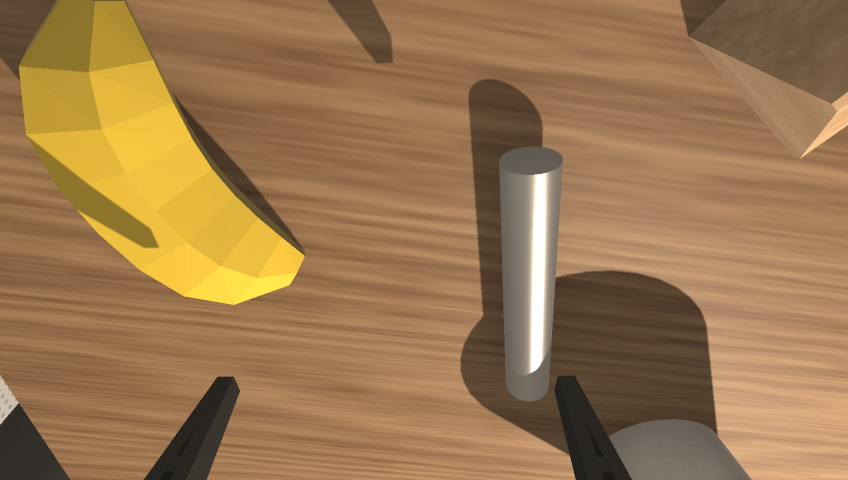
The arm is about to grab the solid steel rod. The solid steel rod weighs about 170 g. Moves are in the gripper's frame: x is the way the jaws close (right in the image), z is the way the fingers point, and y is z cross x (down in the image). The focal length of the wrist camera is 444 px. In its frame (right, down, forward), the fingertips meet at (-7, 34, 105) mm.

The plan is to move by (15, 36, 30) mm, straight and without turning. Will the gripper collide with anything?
No

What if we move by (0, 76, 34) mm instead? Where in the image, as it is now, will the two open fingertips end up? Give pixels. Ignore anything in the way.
(318, 427) and (507, 427)

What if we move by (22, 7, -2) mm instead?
(329, 406) and (645, 406)

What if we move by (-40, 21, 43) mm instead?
(185, 316) and (402, 315)
